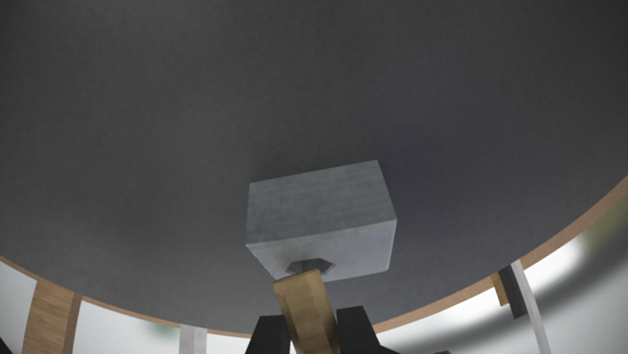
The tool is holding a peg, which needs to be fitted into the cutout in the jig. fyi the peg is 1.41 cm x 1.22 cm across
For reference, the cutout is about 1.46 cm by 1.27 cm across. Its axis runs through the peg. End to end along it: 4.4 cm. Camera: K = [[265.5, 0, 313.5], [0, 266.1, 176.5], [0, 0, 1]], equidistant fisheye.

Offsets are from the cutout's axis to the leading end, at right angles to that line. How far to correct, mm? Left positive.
-4.6 mm
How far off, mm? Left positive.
4.6 mm
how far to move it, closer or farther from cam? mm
farther, 3.5 mm
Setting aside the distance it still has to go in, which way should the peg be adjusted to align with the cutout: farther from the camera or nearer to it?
Farther
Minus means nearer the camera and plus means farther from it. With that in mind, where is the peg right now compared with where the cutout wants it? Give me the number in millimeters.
-3.5 mm
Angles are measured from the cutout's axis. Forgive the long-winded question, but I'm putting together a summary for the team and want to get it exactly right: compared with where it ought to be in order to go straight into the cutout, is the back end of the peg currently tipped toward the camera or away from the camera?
Away
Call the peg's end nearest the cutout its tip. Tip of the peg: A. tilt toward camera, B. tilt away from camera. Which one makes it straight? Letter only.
B
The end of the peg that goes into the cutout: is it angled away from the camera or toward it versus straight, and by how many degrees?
Toward the camera, 24°
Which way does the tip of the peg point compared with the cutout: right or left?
Left
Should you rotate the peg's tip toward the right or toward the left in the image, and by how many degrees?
Toward the right, 13°
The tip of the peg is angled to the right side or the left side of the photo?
It is angled to the left side.
